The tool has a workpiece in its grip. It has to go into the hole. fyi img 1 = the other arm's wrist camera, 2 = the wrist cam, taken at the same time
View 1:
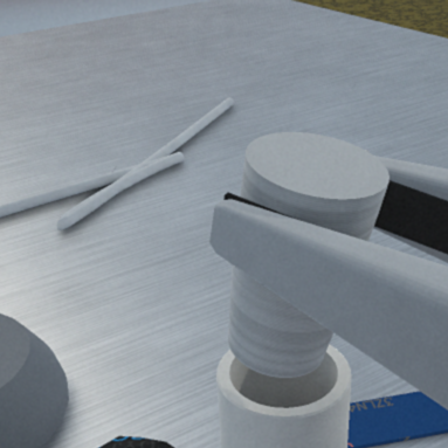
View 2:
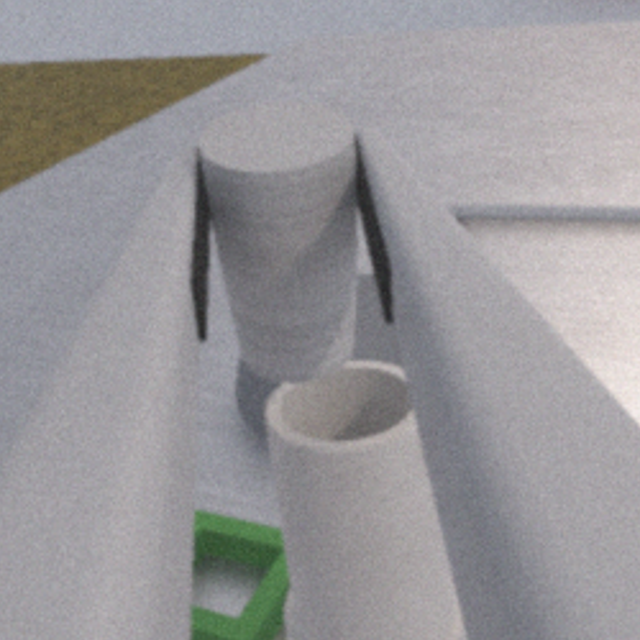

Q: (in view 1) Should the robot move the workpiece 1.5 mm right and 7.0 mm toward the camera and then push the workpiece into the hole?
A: Not yet. That move goes the wrong way. Tilt the workpiece's rear end 10° left and 2° away from the camera, pivoting on its tip. Shift the workpiece 1.5 mm right and 7.0 mm away from the camera. Then push it straight in.
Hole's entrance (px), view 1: (283, 371)
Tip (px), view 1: (276, 344)
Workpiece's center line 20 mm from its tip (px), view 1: (295, 259)
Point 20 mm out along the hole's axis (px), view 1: (283, 292)
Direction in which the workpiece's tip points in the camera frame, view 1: [-0.13, 0.81, 0.57]
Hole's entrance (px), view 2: (346, 401)
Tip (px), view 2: (297, 344)
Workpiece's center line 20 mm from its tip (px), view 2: (286, 242)
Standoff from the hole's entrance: 12.5 mm
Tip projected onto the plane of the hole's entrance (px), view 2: (307, 412)
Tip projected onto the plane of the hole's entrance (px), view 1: (276, 392)
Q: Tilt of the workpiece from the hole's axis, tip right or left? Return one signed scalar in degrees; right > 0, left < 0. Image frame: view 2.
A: -2
